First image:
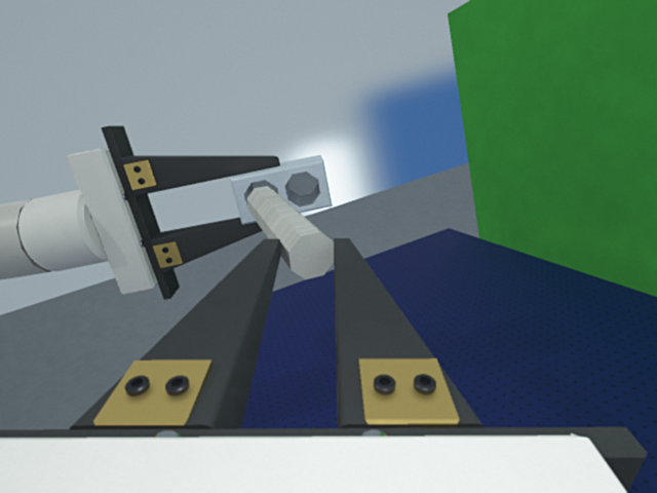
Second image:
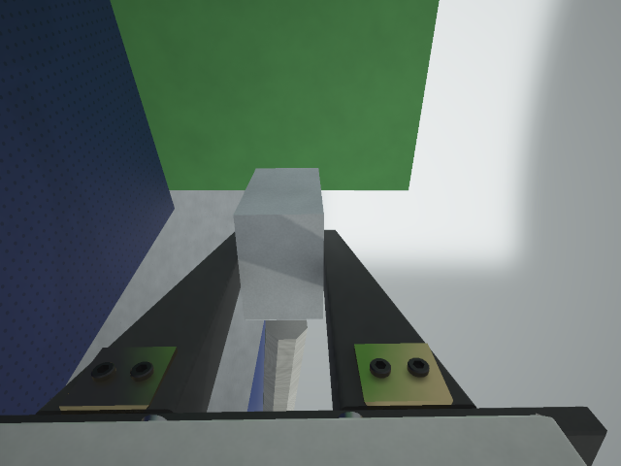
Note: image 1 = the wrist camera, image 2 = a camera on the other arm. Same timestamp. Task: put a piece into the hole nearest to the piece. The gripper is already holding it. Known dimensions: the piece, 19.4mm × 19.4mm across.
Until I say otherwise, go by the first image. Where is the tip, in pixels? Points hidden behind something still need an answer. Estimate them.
(263, 202)
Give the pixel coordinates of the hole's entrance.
(262, 198)
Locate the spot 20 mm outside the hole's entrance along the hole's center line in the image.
(259, 204)
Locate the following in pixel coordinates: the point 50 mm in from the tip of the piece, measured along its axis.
(284, 224)
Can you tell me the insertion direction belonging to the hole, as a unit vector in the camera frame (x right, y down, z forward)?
[-0.07, -0.31, 0.95]
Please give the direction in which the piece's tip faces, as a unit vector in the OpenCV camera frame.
[-0.36, -0.33, 0.87]
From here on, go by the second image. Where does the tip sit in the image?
(286, 321)
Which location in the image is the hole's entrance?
(284, 296)
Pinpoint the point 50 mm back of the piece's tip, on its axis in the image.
(281, 373)
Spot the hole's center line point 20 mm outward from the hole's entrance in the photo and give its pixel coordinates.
(286, 331)
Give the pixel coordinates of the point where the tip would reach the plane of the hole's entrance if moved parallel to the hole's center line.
(285, 293)
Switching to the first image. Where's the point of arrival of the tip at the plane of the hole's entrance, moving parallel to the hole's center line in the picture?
(265, 197)
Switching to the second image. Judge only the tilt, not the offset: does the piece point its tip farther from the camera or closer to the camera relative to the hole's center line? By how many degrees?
closer, 17.1 degrees
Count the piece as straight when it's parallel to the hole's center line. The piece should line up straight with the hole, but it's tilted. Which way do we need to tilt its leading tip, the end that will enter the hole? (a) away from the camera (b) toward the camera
a
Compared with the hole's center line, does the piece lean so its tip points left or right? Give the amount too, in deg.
right, 4.7 degrees
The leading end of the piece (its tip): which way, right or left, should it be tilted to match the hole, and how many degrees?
Left, 4.7°
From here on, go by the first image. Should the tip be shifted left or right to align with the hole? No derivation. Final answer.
left
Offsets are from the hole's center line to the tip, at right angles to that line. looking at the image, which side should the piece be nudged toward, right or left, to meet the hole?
left
